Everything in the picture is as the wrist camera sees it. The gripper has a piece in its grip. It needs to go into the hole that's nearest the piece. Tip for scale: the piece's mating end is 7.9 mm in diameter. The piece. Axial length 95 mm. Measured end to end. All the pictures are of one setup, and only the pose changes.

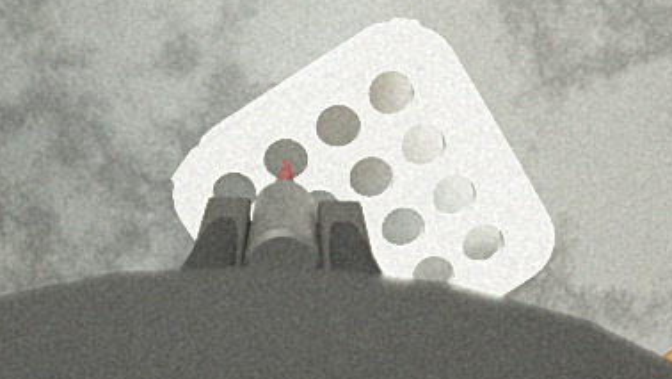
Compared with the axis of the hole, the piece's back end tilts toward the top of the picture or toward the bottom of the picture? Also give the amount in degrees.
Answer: 0°
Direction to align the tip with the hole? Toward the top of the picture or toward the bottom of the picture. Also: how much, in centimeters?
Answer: 0.00 cm
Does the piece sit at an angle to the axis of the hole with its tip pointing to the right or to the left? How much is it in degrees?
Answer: 0°
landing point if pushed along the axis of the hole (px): [285, 161]
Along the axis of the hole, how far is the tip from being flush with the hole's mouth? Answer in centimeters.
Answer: Can't tell exactly when looking along the axis: about 0.00 to 1.80 cm. A look from the side would help.

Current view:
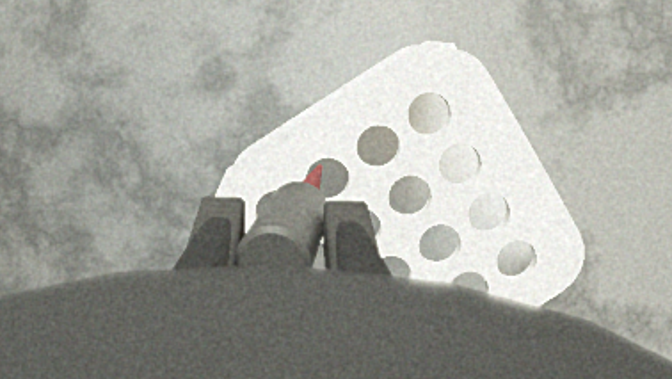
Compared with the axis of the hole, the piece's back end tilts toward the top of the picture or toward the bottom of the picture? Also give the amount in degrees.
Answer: 0°
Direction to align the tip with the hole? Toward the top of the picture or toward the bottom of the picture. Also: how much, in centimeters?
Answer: 0.50 cm down
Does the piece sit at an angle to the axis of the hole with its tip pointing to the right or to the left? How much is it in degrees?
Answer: 7° right
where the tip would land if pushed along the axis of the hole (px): [318, 162]
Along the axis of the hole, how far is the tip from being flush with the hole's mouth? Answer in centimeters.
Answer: Can't tell exactly when looking along the axis: about 0.00 to 2.50 cm. A look from the side would help.

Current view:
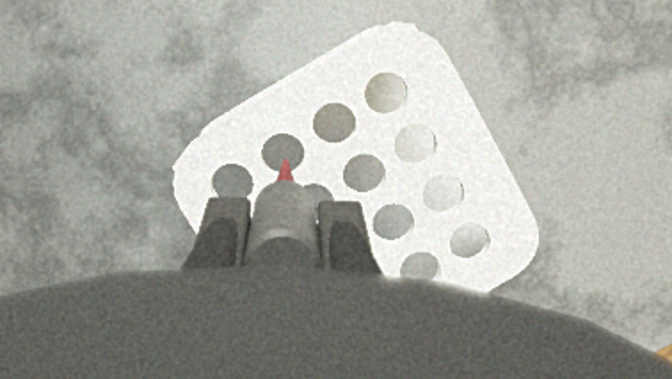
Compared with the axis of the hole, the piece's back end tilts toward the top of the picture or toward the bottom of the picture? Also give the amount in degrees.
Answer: 0°
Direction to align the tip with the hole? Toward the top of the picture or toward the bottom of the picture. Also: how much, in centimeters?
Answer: 0.01 cm up
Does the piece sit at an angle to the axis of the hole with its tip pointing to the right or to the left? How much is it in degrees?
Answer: 0°
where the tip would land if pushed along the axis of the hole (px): [286, 154]
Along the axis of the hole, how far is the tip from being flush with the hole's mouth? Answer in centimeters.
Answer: Can't tell exactly when looking along the axis: about 0.40 to 2.90 cm. A look from the side would help.
